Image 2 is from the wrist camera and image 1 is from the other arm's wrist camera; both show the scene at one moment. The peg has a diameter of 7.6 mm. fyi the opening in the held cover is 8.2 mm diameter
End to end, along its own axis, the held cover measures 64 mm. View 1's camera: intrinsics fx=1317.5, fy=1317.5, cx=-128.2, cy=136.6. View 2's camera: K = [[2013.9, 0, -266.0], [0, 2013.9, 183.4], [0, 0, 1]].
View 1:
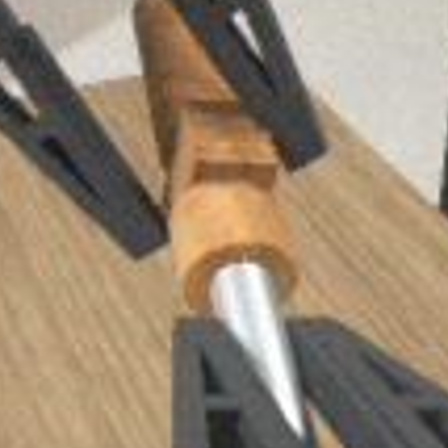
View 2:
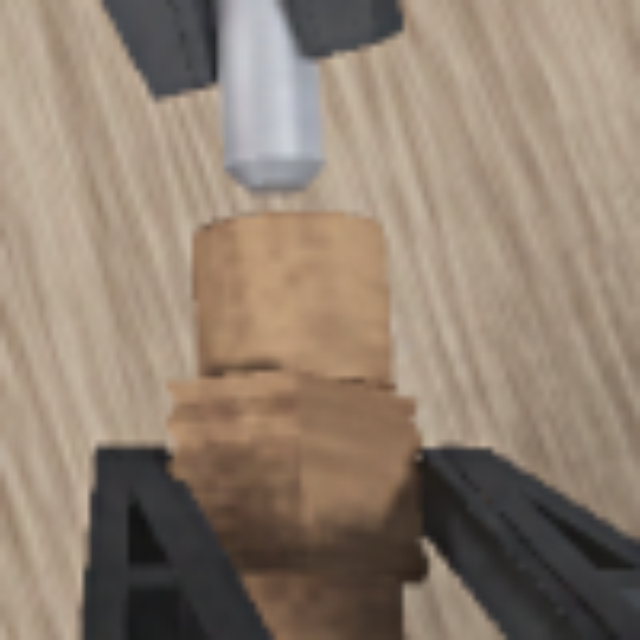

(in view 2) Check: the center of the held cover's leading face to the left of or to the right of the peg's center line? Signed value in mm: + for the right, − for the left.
0.6
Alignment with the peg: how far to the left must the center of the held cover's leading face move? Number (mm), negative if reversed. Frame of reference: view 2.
0.6
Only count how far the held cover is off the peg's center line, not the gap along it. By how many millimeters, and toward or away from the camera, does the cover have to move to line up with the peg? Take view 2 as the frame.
4.2 mm toward the camera.
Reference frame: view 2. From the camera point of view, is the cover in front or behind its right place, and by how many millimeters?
Behind, 4.2 mm
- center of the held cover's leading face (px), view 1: [239, 284]
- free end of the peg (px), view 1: [238, 275]
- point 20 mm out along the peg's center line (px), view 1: [211, 172]
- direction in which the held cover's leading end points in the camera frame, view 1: [-0.04, 0.63, -0.78]
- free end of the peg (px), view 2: [275, 189]
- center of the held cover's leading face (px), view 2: [286, 231]
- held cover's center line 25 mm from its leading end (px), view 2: [304, 551]
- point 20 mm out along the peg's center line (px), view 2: [292, 446]
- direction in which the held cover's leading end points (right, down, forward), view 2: [0.02, -0.97, 0.25]
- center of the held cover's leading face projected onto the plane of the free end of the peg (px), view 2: [284, 201]
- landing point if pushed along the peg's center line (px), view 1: [243, 298]
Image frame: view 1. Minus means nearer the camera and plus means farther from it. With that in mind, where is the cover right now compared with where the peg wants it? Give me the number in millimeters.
+4.3 mm
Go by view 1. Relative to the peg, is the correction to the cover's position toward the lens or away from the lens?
Toward the lens
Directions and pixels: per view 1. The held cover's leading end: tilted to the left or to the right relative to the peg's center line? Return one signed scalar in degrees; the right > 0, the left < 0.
-1
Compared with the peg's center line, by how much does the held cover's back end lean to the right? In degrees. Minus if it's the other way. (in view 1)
1
